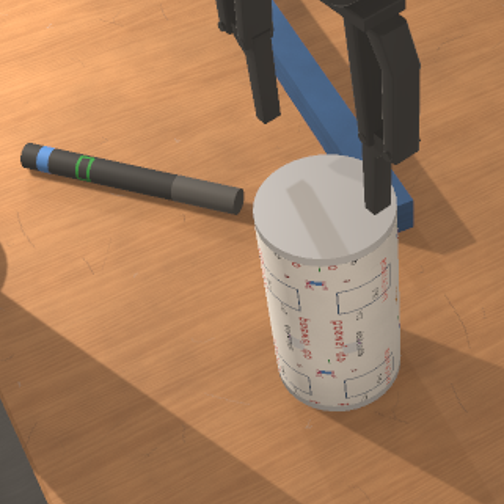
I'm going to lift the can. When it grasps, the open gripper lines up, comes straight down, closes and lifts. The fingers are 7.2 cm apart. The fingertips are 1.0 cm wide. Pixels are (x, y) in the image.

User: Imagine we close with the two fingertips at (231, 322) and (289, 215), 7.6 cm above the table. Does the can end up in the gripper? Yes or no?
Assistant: No
